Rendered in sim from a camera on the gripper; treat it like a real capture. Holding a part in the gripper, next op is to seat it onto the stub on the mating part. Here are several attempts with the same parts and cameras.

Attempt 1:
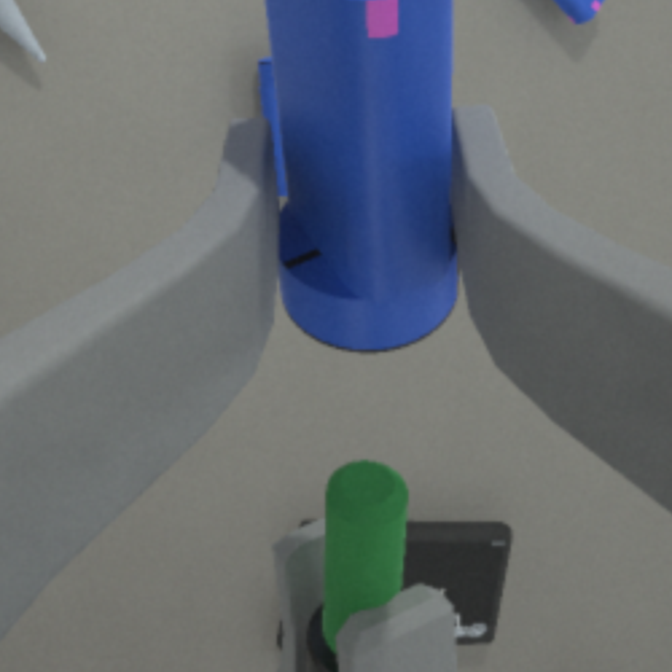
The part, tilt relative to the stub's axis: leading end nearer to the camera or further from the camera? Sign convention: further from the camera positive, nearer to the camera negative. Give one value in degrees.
+8

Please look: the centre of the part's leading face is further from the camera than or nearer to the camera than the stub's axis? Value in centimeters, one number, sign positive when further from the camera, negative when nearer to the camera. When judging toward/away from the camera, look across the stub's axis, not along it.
+0.30
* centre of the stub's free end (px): (367, 482)
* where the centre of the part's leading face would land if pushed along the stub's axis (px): (360, 463)

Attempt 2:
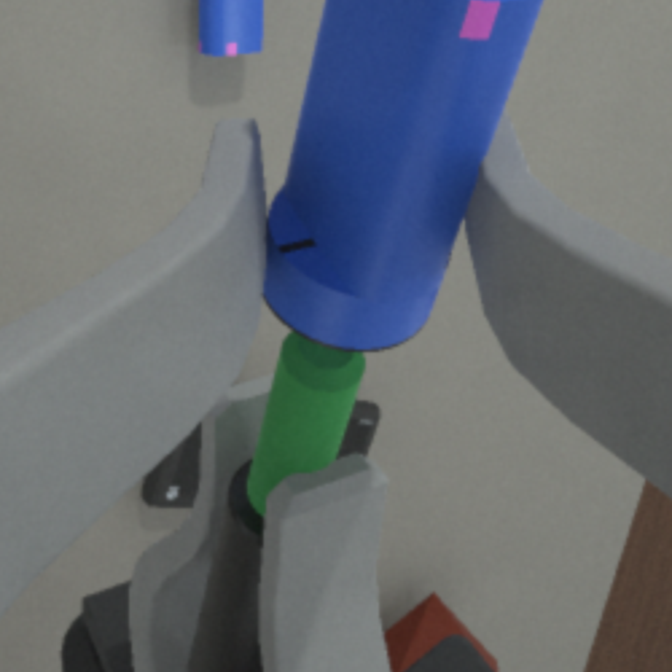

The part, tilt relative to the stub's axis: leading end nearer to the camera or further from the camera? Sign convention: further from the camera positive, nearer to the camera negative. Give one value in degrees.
0

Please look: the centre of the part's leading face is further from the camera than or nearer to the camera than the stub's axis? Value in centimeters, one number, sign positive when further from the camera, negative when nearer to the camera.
0.00
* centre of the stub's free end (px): (326, 346)
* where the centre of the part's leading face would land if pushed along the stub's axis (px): (326, 346)

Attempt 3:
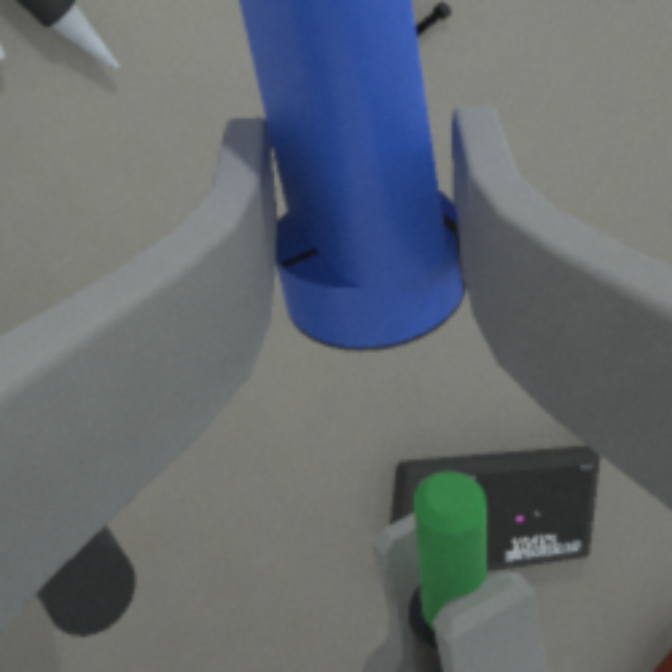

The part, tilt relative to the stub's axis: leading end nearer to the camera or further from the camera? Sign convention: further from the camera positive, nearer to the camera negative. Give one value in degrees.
-6

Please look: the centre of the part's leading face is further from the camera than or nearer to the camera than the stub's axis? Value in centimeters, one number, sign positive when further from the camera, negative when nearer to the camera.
-0.85
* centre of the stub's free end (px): (449, 494)
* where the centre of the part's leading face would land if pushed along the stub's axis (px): (400, 549)

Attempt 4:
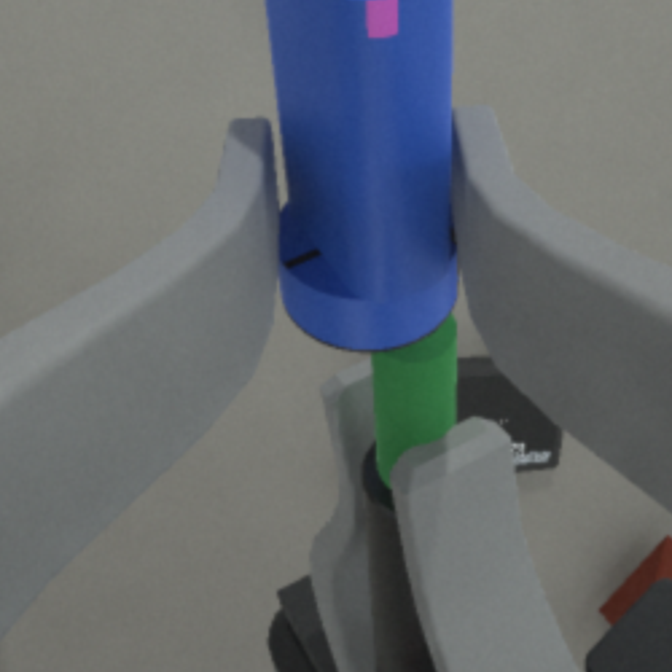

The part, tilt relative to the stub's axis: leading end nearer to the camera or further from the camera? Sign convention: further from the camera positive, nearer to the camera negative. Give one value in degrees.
0

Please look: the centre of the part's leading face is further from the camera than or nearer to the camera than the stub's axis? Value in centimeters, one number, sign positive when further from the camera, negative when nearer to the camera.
-0.11
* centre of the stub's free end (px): (412, 317)
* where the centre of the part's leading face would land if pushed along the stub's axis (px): (371, 325)

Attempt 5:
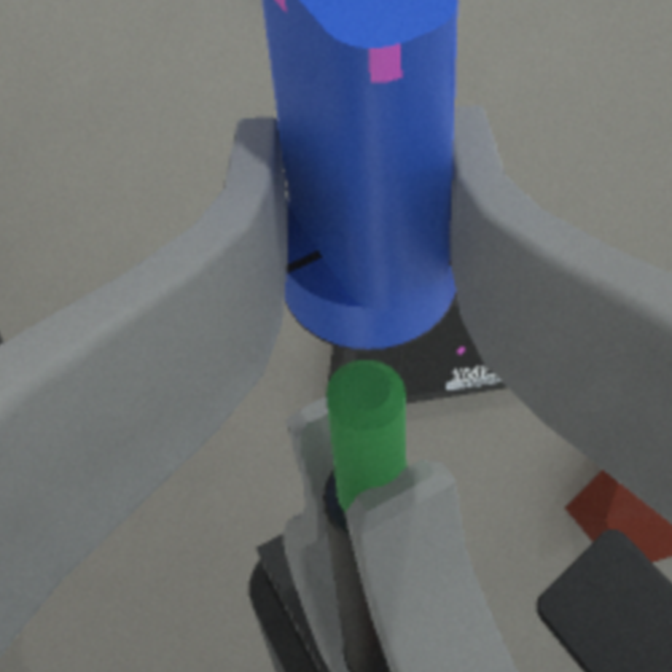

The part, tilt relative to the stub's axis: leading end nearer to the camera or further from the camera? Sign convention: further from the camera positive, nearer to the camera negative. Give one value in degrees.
0

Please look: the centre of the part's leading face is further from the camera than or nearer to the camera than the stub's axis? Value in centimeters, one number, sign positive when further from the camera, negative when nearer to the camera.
+0.06
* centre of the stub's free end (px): (365, 387)
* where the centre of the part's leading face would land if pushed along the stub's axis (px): (374, 382)

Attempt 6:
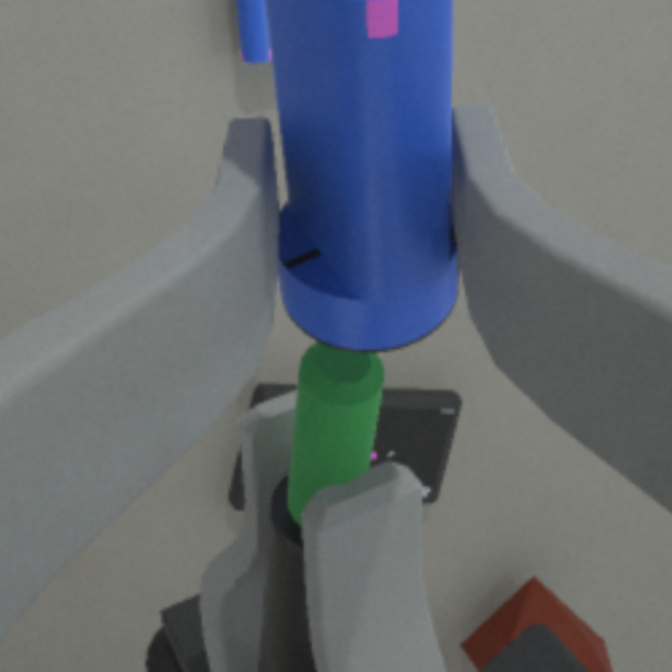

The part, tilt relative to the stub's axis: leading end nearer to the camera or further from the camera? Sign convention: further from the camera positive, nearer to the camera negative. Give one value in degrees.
+2

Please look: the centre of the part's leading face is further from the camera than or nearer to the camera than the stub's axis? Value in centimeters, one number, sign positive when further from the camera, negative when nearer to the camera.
+0.08
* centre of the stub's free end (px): (343, 360)
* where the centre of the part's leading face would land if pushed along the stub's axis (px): (358, 358)

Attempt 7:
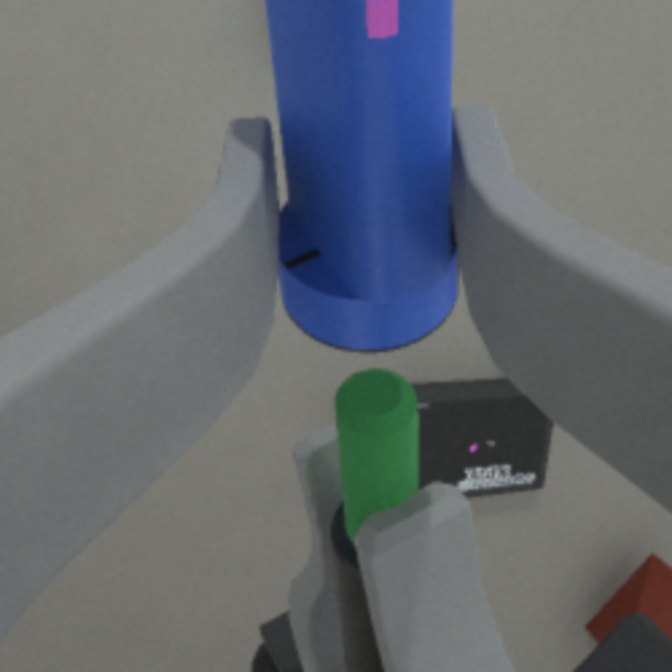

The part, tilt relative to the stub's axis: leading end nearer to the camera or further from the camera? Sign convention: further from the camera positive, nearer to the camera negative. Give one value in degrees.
0

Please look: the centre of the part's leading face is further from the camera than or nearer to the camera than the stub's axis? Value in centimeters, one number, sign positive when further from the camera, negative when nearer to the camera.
0.00
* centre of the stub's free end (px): (375, 392)
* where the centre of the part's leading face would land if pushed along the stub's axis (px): (375, 392)

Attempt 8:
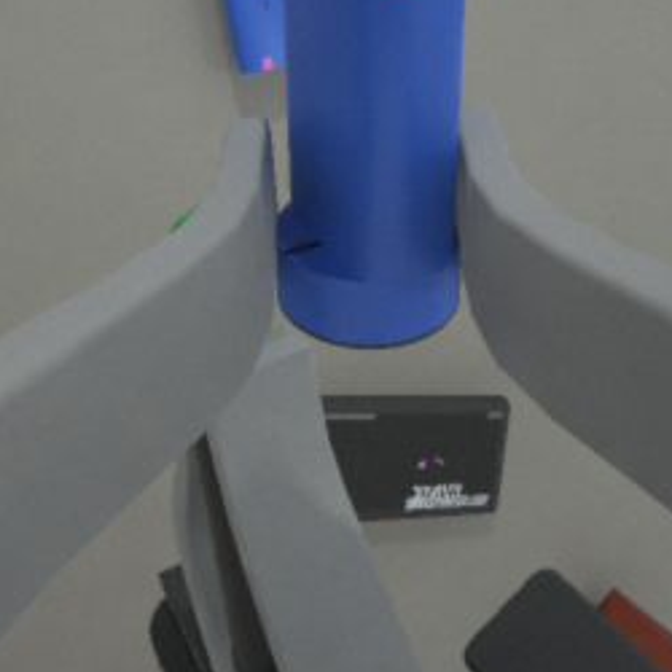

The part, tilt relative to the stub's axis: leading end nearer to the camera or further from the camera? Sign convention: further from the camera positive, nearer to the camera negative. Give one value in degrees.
-6

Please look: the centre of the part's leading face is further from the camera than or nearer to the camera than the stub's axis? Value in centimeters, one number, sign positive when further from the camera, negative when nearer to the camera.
-2.05
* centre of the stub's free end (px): (207, 220)
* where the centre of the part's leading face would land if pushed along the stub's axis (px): (369, 315)
